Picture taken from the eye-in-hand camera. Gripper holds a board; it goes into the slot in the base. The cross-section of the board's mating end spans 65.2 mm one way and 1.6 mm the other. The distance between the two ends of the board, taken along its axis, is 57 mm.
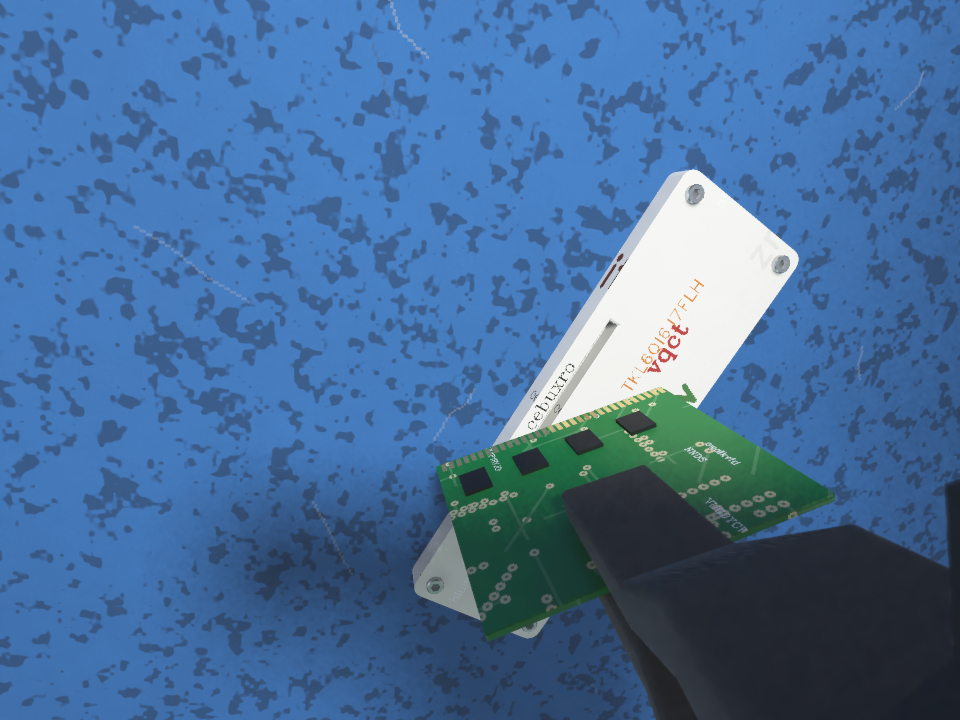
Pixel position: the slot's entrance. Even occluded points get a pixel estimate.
[549, 421]
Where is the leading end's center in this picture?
[551, 427]
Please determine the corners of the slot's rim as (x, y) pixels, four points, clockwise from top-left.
[610, 320], [618, 325], [491, 516], [483, 512]
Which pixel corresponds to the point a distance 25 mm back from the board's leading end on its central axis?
[590, 472]
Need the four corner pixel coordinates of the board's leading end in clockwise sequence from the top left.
[439, 464], [656, 387], [657, 392], [441, 469]
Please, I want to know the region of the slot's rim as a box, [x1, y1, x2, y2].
[483, 320, 618, 516]
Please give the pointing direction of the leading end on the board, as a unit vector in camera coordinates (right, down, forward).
[-0.22, -0.29, 0.93]
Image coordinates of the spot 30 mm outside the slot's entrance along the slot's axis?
[590, 469]
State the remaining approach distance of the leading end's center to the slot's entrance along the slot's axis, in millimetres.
9 mm
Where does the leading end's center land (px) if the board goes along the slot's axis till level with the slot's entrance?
[541, 415]
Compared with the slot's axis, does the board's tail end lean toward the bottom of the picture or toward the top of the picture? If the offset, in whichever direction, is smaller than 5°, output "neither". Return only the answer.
neither
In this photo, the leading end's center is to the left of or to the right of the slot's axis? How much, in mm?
left, 2 mm
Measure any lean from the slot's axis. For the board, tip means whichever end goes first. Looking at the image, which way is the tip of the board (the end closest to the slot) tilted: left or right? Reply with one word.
left
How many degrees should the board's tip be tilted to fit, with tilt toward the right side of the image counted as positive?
2°
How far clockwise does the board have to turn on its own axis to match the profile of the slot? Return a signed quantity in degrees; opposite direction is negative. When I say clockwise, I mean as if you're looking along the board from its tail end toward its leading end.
-42
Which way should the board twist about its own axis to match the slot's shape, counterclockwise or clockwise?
counterclockwise
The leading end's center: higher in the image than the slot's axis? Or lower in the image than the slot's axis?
higher
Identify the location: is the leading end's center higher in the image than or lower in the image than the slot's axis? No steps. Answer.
higher
